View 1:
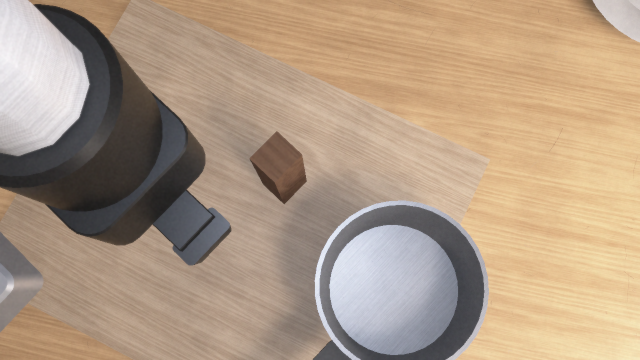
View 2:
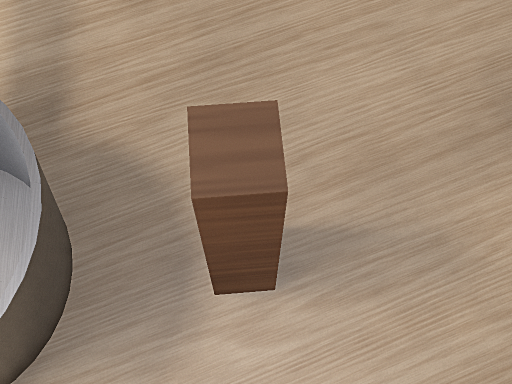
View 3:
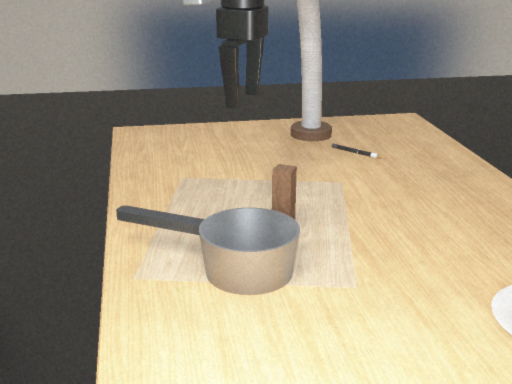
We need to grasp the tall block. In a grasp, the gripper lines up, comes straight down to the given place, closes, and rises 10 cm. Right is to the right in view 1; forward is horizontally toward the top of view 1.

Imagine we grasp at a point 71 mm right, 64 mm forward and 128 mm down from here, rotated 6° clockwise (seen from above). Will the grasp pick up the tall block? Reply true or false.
false
